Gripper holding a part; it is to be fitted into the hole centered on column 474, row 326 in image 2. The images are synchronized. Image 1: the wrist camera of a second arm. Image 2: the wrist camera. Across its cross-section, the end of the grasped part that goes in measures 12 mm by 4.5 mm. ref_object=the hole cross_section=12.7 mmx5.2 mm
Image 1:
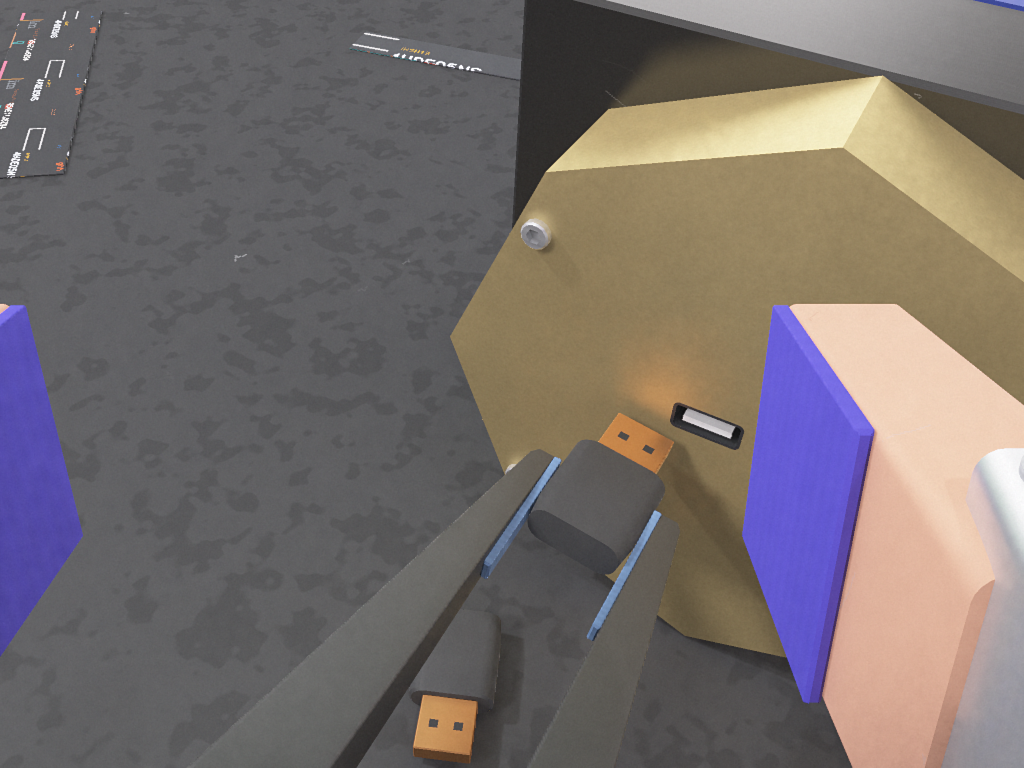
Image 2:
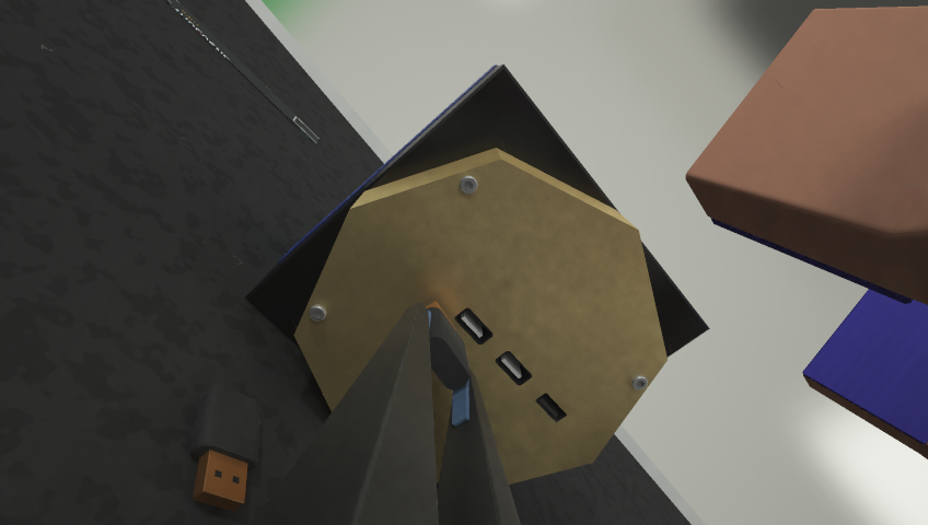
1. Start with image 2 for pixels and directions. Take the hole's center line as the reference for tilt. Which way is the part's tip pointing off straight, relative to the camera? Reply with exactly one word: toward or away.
away

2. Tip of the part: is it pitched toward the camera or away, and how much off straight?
Away, 4°

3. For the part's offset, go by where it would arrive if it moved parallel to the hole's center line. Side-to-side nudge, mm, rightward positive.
11.3 mm

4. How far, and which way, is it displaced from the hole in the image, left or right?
11.3 mm left

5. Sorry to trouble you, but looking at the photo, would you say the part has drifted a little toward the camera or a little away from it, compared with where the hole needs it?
toward

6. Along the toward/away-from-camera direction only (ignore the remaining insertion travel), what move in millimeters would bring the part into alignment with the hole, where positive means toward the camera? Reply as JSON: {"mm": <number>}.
{"mm": -4.4}

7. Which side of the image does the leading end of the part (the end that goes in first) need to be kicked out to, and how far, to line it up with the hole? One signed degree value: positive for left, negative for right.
-4°

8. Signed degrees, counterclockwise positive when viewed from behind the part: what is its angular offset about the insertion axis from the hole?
-8

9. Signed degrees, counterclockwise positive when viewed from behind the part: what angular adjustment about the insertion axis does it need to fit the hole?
+8
